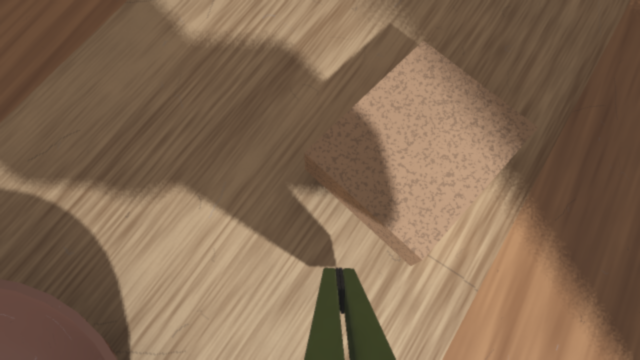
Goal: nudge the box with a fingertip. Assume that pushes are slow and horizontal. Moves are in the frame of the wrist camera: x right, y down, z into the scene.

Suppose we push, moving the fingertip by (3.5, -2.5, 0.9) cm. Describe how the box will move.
It slides, and turns counterclockwise by about 15° (seen from above).

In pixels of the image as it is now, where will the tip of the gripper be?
(415, 218)

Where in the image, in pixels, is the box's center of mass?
(417, 149)

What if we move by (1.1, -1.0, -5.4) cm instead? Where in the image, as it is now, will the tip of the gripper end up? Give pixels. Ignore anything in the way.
(384, 290)

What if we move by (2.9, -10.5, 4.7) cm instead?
(387, 63)
